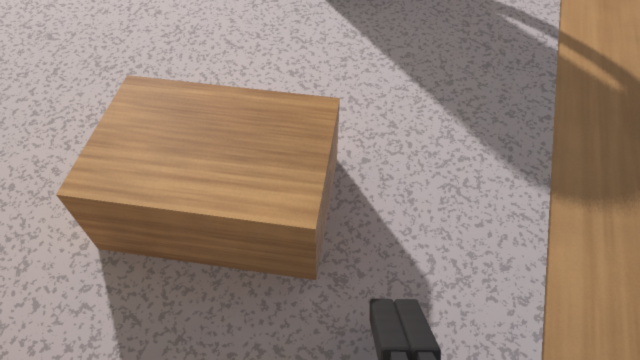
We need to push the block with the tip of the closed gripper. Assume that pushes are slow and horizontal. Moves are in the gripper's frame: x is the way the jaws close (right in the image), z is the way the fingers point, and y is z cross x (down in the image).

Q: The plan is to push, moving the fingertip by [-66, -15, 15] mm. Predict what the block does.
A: It slides along with almost no turn.

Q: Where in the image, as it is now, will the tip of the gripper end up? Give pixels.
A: [207, 250]

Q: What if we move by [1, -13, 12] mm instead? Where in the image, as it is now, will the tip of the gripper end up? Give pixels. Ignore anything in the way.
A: [392, 259]

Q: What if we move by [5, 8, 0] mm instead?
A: [407, 331]
